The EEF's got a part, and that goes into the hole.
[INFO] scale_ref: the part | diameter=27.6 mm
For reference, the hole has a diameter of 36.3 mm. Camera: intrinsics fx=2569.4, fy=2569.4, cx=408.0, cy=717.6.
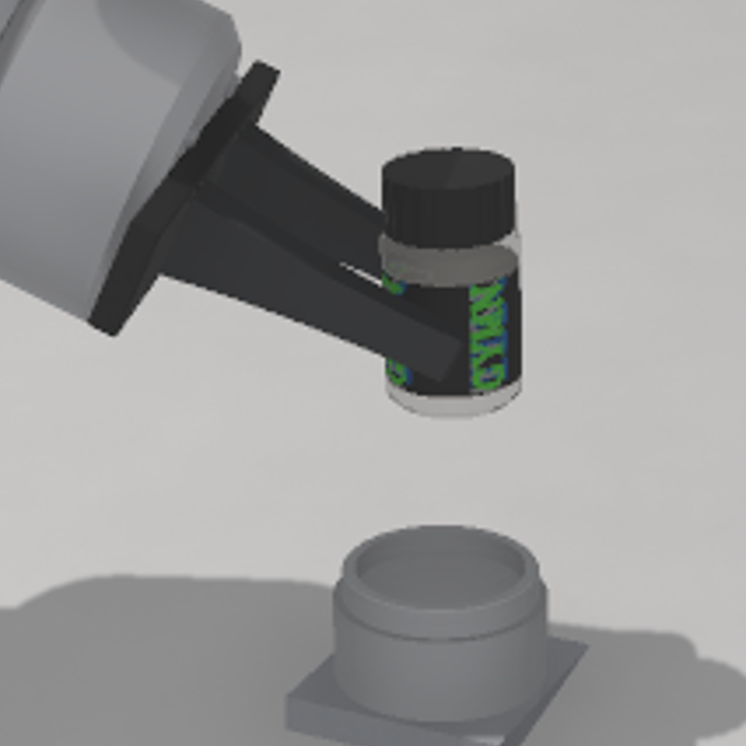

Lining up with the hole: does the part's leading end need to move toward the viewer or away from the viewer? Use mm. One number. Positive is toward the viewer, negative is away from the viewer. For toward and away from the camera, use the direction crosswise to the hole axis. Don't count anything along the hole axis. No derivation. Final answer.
0
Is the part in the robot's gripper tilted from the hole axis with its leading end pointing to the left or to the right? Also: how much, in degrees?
right, 1.6°
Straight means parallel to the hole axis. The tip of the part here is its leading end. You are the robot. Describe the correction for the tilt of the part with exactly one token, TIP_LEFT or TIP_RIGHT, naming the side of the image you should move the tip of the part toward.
TIP_LEFT
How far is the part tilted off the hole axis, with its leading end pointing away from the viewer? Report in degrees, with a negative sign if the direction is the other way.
0.5
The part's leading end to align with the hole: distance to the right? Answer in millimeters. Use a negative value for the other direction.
-3
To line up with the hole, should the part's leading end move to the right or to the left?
left
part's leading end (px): (454, 396)
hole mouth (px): (440, 566)
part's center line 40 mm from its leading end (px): (449, 206)
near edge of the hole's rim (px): (440, 604)
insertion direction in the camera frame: [0.01, 0.87, 0.49]
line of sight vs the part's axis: 67.4°
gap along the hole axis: 39 mm
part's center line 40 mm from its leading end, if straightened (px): (455, 205)
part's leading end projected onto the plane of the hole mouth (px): (454, 566)
